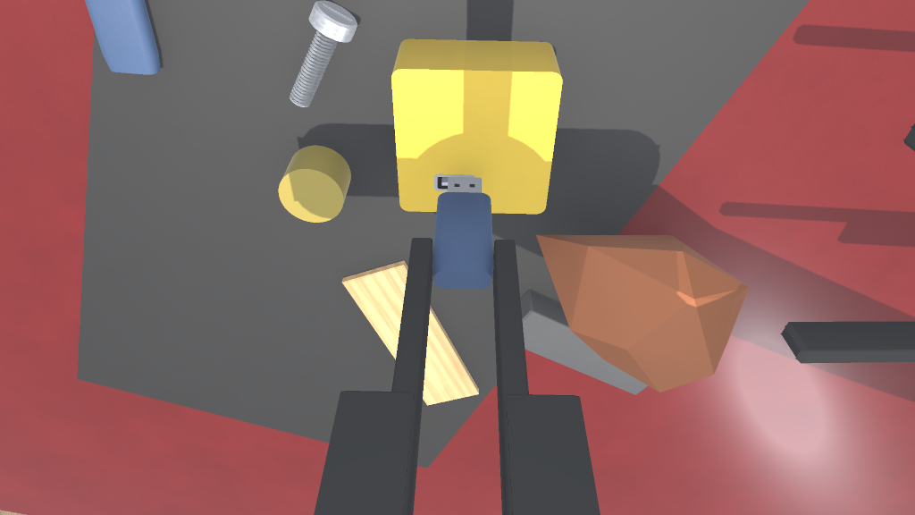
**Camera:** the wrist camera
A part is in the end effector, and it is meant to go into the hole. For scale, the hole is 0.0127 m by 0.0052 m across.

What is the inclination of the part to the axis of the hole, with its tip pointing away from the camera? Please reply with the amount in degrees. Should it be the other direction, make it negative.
0

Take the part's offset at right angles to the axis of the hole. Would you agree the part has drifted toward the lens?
Yes

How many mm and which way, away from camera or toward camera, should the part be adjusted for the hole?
1.3 mm away from the camera.

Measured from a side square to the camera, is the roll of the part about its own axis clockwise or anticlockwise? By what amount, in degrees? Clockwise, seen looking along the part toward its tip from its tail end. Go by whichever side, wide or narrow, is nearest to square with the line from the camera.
0°

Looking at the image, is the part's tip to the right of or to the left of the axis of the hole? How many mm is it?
3.6 mm right

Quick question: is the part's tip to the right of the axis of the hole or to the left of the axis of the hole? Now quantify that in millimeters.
3.6 mm right
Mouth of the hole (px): (454, 183)
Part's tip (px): (464, 182)
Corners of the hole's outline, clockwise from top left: (437, 176), (472, 177), (471, 189), (437, 188)
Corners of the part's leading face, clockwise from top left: (448, 176), (481, 177), (480, 187), (448, 187)
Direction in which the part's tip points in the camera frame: [0.01, -0.65, 0.76]
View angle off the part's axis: 33°
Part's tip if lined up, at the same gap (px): (454, 184)
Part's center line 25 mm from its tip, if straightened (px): (463, 223)
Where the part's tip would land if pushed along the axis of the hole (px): (464, 180)
